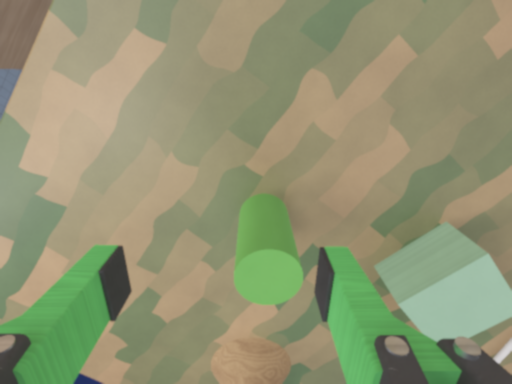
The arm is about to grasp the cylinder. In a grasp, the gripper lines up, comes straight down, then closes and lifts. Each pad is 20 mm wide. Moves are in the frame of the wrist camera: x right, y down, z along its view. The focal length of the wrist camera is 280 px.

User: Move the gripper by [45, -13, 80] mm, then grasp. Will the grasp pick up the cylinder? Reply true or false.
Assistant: false
